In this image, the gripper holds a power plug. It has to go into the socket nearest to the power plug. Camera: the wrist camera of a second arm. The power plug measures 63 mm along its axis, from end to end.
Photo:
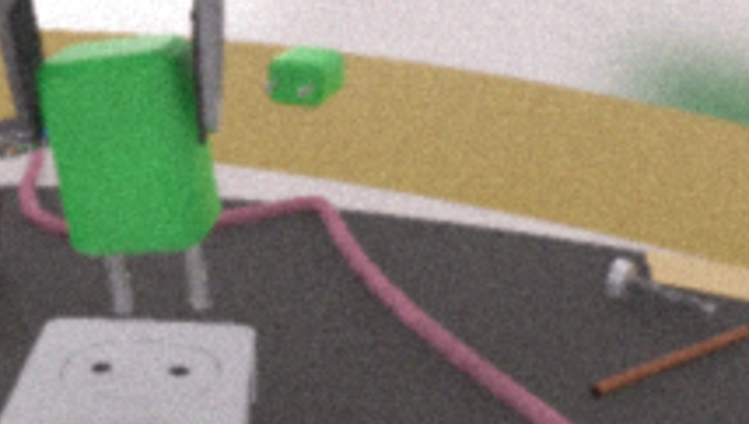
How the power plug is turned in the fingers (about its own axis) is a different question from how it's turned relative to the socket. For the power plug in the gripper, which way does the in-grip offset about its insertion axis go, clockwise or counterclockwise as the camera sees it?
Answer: clockwise
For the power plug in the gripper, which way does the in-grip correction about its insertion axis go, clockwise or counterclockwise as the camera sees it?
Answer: counterclockwise
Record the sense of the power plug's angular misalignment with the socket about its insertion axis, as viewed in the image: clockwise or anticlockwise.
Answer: clockwise
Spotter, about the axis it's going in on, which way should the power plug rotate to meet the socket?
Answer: Counterclockwise
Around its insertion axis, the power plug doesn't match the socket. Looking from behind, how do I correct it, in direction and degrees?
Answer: Counter-clockwise by 8°
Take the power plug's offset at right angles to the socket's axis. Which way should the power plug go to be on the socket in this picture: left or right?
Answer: left
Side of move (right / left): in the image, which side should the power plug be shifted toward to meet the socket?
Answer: Left
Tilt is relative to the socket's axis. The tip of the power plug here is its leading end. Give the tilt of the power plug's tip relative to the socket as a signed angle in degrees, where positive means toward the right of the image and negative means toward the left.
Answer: +9°
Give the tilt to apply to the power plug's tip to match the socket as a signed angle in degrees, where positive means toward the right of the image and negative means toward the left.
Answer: -9°
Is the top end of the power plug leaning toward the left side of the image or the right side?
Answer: Left side
